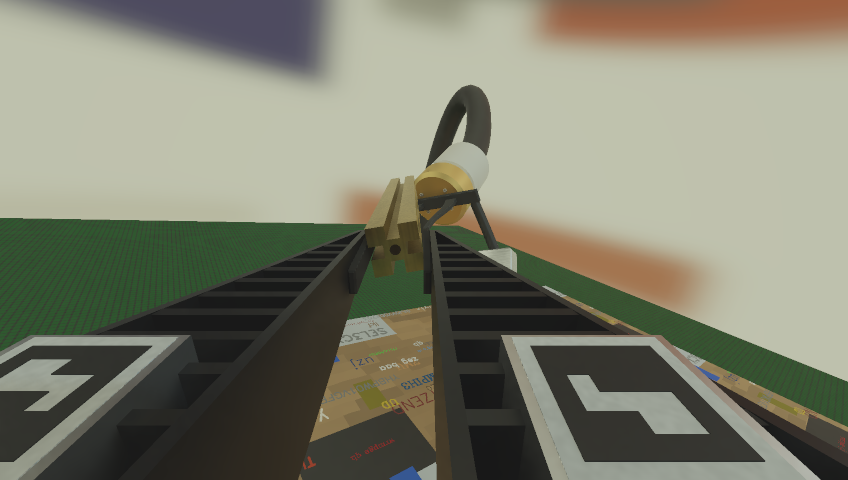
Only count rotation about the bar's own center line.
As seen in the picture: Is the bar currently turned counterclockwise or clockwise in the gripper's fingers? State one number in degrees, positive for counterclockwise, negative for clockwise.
9
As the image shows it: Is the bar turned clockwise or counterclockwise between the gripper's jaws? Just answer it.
counterclockwise
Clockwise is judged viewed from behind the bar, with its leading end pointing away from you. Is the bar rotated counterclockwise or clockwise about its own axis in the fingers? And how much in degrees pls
counterclockwise, 9°
